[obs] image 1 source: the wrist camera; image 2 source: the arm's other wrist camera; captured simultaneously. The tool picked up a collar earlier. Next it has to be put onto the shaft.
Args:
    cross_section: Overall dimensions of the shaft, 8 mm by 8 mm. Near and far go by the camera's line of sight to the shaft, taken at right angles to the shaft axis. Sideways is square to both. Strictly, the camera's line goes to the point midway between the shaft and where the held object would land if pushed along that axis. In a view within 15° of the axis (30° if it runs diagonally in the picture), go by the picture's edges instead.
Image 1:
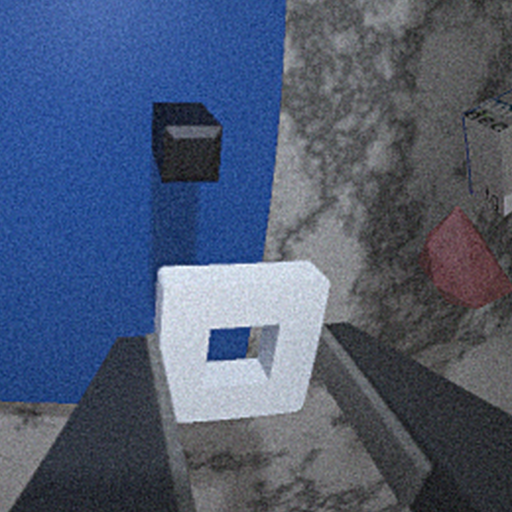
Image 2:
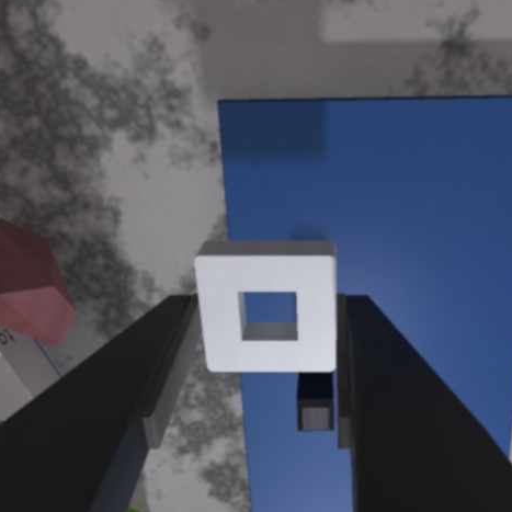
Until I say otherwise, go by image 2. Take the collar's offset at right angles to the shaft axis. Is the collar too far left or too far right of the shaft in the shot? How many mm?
Left, 10.9 mm

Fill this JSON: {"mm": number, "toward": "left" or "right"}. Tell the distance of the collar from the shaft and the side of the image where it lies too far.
{"mm": 10.9, "toward": "left"}

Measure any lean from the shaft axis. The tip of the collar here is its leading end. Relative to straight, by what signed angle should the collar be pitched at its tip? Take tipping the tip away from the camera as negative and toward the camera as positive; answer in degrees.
-7°

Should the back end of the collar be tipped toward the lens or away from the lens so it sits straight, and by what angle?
Toward the lens, 7°

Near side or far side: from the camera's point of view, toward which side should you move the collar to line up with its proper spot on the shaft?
Far side

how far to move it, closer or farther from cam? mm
farther, 27.3 mm

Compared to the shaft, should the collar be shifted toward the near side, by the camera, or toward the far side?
Toward the far side, 27.3 mm.
